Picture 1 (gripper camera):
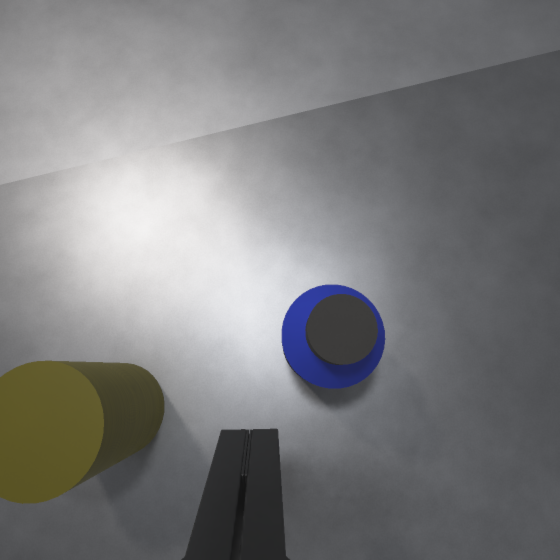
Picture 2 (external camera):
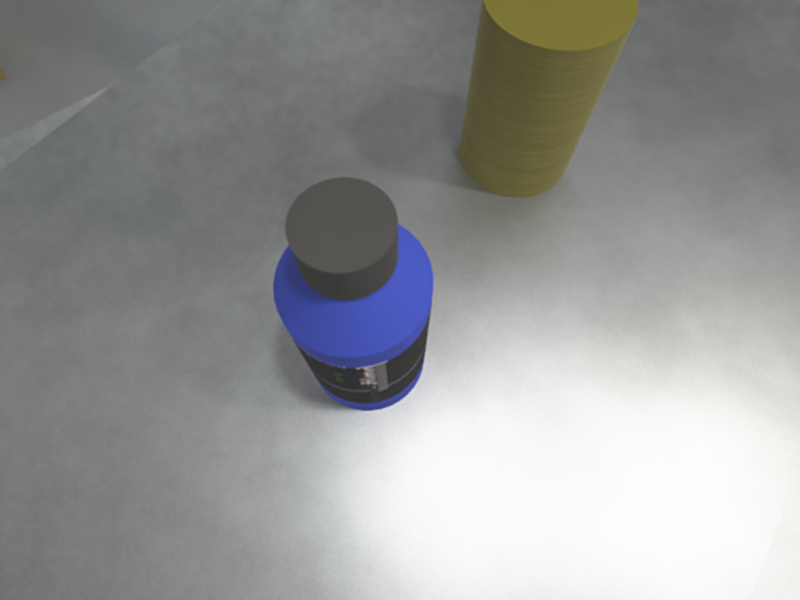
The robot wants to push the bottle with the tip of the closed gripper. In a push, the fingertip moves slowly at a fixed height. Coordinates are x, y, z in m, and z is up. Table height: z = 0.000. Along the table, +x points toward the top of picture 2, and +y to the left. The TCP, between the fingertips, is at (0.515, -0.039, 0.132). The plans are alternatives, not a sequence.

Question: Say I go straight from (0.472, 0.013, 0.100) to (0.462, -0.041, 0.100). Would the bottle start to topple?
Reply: Yes.

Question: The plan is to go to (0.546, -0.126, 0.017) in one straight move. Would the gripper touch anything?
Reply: Yes.

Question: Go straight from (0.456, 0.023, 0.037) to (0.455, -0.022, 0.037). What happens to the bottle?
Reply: It slides along, and stays upright.

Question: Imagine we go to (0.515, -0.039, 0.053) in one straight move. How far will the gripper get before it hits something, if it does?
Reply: All the way

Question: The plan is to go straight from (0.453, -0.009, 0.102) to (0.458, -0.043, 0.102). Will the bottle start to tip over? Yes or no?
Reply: Yes

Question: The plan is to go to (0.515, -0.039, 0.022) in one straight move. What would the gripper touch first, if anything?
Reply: Nothing

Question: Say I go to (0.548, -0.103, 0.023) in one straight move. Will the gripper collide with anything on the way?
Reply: Yes.

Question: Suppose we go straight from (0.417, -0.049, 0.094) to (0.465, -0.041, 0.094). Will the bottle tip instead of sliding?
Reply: Yes.

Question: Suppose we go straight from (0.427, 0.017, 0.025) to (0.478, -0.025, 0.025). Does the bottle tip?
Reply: No.
